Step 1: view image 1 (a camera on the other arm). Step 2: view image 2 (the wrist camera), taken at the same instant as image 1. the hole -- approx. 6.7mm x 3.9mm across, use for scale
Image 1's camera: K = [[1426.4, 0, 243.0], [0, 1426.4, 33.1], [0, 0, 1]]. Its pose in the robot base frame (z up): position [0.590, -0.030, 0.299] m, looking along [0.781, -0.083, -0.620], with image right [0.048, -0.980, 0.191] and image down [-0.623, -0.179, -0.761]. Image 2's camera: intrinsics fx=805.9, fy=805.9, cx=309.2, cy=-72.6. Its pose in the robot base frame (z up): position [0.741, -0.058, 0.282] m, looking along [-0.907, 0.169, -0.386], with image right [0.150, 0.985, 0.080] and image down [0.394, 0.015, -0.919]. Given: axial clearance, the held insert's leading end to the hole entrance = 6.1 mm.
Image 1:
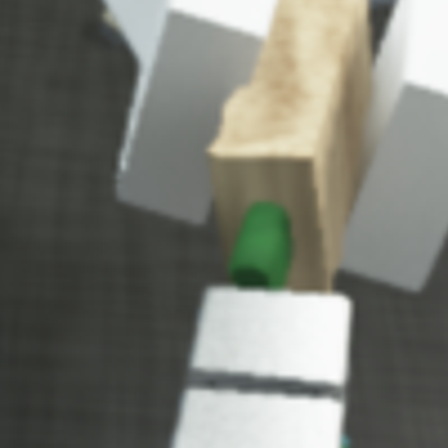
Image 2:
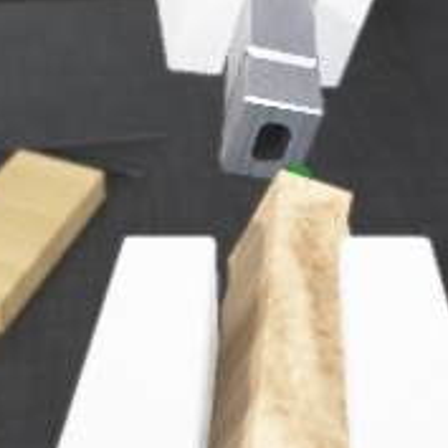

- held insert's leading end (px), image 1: [251, 294]
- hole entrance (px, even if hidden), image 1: [275, 359]
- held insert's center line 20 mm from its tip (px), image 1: [297, 144]
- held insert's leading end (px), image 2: [292, 179]
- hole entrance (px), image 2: [271, 143]
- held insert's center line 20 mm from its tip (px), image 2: [280, 326]
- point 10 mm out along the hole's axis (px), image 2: [271, 205]
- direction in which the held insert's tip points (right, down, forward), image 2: [0.04, -0.46, 0.89]
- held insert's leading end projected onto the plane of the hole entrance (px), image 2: [290, 143]
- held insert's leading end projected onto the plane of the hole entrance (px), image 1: [242, 349]
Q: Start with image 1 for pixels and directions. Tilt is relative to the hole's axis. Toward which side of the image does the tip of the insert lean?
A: Left
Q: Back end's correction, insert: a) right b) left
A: b
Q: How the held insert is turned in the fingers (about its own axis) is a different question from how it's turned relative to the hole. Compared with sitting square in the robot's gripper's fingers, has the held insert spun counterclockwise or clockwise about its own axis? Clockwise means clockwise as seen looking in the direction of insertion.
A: clockwise
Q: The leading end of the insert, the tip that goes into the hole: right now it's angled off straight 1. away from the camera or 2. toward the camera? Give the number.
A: 1
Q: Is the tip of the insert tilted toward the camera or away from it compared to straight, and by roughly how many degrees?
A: Away from the camera, 2°
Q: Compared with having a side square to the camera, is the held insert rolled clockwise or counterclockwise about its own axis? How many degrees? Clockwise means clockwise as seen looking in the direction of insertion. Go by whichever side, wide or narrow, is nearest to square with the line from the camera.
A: 19° clockwise
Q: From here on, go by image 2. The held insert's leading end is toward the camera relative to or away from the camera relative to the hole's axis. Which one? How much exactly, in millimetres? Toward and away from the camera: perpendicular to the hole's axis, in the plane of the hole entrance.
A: 0.1 mm away
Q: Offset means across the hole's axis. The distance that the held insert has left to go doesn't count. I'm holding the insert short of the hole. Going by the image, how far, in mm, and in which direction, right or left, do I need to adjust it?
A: 2.5 mm, left
